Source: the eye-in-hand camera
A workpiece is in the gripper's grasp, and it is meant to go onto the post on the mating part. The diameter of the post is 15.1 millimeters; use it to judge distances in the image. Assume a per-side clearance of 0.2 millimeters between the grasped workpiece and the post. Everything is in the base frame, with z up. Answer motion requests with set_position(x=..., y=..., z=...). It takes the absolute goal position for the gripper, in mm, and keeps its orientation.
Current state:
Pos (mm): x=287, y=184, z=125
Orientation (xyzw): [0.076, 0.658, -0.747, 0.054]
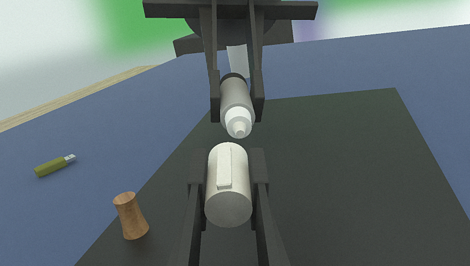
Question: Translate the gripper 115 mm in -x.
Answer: set_position(x=172, y=184, z=125)
